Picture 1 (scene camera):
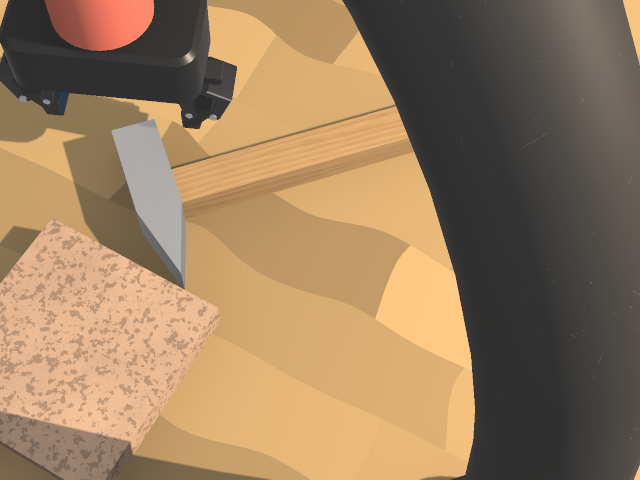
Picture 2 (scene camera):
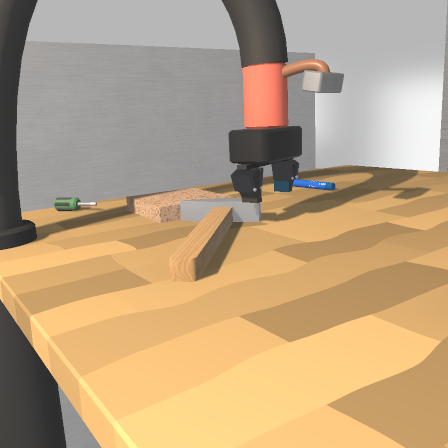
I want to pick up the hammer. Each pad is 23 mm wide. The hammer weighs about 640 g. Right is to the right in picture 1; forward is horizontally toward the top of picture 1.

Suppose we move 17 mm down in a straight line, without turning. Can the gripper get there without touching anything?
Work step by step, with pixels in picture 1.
Path of the gripper's tip: (126, 106) to (130, 121)
Height above the table: 32 mm to 15 mm
Nothing is in the way.
Answer: Yes.
